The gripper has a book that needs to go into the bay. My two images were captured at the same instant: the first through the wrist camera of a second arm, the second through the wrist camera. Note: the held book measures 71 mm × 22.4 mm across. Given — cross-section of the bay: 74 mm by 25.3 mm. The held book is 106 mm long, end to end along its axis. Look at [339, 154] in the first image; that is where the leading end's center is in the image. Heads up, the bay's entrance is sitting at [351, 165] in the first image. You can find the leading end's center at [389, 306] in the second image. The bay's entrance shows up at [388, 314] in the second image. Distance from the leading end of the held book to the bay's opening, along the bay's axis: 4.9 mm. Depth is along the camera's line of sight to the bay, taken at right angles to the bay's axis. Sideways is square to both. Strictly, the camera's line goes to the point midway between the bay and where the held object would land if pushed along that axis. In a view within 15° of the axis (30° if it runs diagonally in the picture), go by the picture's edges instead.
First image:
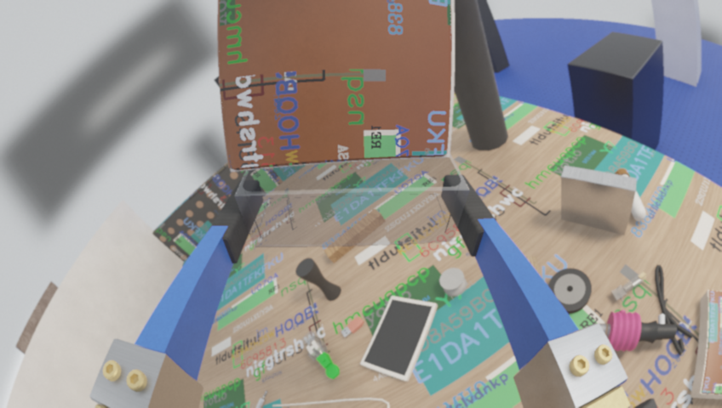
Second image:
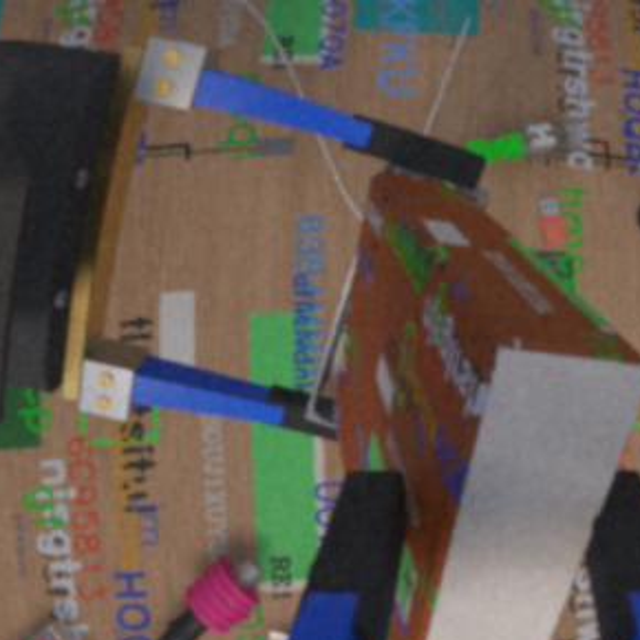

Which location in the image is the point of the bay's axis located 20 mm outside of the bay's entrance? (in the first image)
[350, 112]

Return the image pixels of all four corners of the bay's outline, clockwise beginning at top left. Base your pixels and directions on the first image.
[258, 151], [444, 147], [464, 186], [239, 192]

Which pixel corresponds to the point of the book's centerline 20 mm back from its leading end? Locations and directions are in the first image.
[337, 94]

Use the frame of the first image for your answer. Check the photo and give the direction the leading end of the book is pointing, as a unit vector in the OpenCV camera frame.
[0.01, 0.91, 0.41]

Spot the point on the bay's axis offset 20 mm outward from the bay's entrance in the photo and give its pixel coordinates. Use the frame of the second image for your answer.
[377, 337]

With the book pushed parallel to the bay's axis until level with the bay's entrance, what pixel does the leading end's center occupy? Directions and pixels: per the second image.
[392, 301]

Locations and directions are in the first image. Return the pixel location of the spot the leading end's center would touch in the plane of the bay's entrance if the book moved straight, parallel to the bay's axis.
[340, 166]

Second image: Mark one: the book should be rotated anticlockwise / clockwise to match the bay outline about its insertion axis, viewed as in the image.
clockwise

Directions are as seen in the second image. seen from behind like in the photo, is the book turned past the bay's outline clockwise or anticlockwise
anticlockwise

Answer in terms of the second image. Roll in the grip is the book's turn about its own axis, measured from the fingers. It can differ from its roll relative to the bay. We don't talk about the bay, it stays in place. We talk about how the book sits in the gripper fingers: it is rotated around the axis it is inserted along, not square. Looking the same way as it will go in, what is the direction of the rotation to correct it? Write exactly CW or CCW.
CCW

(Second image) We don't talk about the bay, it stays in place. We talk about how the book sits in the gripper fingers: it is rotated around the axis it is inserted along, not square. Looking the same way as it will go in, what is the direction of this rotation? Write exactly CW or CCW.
CW

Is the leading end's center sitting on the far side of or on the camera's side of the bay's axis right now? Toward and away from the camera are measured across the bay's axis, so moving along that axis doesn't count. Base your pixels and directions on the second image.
Camera's side

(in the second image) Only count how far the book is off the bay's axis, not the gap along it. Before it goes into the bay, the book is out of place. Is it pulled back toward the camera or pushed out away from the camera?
Pulled back
